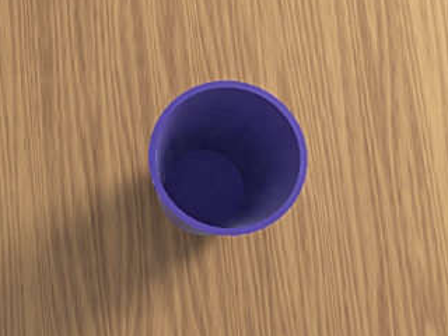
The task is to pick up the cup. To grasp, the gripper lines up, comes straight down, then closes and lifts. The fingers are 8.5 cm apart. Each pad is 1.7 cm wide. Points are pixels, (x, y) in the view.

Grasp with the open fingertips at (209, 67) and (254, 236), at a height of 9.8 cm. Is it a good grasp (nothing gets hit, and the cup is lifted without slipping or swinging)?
No
